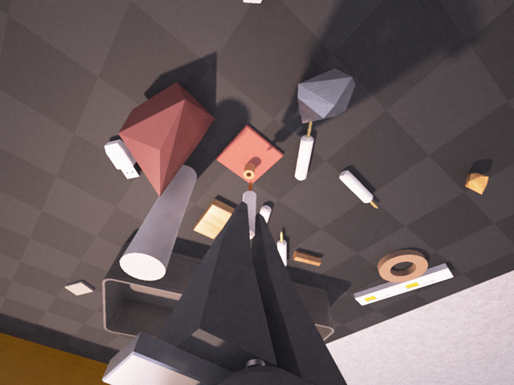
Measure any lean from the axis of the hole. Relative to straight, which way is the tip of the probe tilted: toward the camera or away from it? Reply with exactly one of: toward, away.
toward
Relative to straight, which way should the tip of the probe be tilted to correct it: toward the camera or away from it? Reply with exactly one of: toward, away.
away
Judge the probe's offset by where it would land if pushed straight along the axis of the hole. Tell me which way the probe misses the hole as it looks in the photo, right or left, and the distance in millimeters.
Right, 2.2 millimeters
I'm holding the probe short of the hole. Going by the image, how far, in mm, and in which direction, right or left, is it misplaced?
2.2 mm, right
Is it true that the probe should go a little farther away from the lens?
Yes
